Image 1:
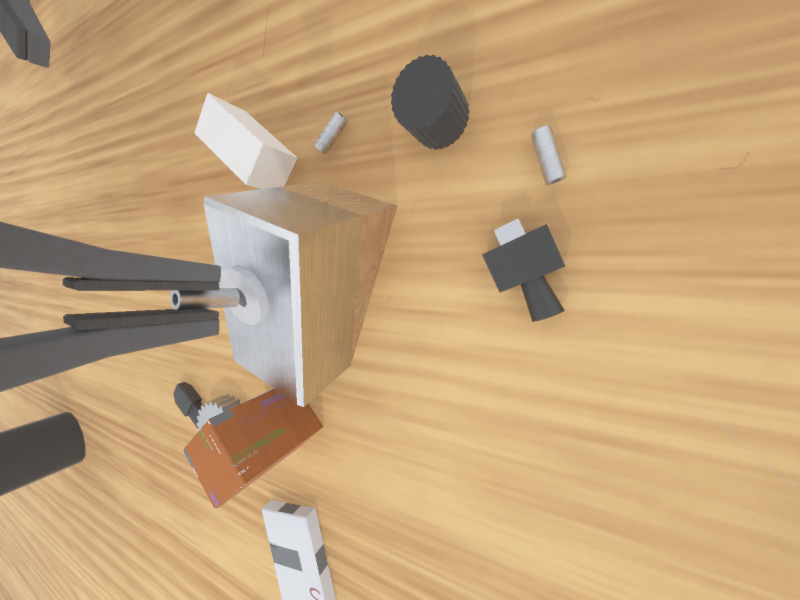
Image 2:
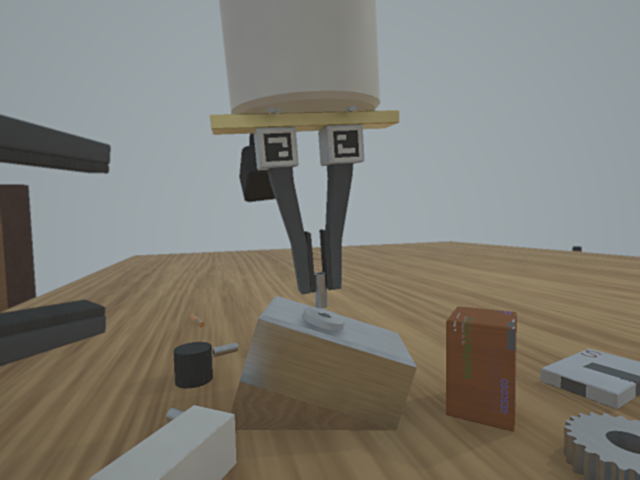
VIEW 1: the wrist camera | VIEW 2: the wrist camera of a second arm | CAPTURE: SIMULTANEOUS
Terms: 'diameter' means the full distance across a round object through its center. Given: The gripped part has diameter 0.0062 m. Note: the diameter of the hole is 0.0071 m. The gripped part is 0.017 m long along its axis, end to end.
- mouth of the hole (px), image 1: [239, 297]
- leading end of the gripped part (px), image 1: [234, 297]
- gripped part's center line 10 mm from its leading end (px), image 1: [201, 298]
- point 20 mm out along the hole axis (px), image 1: [176, 324]
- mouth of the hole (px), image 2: [324, 315]
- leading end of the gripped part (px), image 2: [321, 306]
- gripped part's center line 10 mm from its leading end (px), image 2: [320, 286]
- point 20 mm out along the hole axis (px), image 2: [336, 276]
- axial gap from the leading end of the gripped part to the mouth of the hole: 3 mm
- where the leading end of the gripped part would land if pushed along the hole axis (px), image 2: [320, 312]
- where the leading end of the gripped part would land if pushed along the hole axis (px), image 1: [242, 294]

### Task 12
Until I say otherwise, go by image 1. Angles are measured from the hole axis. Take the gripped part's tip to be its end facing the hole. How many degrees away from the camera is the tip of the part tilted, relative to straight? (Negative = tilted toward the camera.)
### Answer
8°

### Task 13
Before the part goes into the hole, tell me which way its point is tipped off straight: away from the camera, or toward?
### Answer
Away

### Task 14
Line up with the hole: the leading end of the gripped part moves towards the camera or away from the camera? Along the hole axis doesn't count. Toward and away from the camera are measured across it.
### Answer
away

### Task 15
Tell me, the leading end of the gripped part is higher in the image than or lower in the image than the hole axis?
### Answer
higher

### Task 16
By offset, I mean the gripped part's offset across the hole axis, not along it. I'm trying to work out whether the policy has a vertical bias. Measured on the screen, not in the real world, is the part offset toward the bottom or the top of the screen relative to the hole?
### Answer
Top

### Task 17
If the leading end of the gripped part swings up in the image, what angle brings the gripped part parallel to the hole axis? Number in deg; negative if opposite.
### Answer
+20

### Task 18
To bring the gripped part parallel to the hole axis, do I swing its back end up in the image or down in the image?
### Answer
down

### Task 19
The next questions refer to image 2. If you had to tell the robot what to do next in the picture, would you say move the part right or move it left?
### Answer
I'd say move it right.

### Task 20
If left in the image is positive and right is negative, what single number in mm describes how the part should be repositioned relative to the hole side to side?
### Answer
-3 mm
